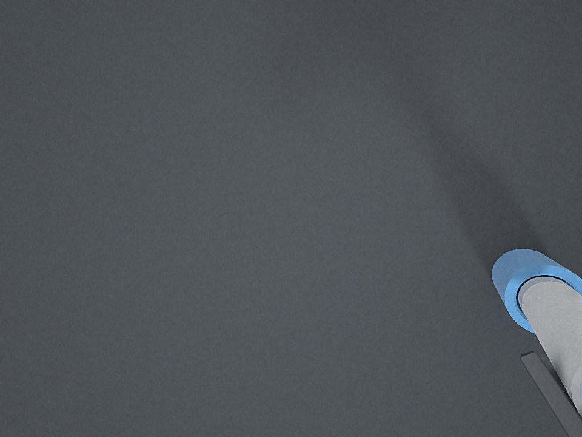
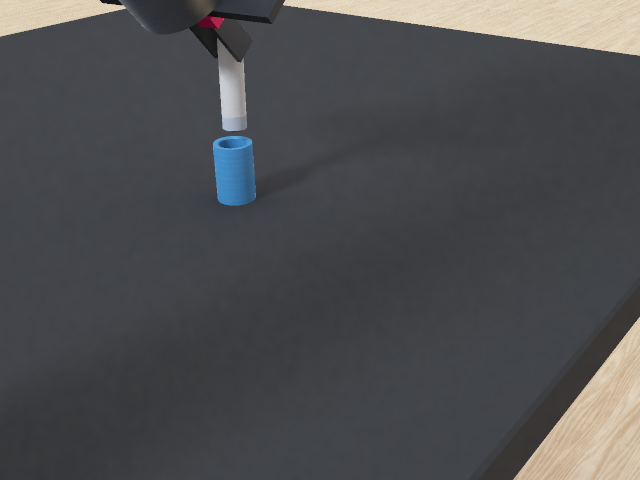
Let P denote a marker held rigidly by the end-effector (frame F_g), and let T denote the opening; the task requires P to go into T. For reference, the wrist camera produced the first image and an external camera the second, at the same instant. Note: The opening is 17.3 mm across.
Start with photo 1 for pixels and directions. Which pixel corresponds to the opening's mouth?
(547, 301)

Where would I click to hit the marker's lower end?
(546, 299)

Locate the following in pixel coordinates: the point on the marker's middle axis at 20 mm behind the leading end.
(563, 319)

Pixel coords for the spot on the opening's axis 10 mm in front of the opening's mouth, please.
(556, 310)

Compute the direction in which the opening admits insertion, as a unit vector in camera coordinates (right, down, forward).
[0.43, -0.05, 0.90]

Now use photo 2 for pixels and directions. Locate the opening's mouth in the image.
(232, 142)

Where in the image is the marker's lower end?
(234, 129)

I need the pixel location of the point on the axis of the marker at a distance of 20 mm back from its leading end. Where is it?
(233, 96)

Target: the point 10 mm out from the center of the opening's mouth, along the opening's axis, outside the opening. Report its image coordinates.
(231, 127)

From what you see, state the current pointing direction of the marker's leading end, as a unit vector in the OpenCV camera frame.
[0.01, 0.91, 0.42]

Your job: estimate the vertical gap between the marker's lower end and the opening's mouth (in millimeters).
7.8

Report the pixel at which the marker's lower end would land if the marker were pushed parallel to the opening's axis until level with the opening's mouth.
(235, 141)

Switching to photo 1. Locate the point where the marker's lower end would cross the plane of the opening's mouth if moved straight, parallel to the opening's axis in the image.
(539, 292)

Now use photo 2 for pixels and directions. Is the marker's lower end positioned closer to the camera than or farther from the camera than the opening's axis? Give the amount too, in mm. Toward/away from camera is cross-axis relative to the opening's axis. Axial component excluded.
2.5 mm farther

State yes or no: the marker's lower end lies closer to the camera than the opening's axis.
no

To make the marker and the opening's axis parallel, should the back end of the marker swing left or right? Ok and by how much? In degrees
1° left

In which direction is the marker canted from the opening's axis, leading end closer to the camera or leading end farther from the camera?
closer

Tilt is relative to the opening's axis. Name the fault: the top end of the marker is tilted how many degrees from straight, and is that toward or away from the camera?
3 degrees away from the camera

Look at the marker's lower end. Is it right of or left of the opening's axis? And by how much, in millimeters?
2.1 mm right

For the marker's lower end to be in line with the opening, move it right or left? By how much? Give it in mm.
2.1 mm left

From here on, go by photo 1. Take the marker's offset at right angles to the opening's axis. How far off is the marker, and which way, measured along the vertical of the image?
2.5 mm toward the top

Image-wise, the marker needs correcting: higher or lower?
Lower
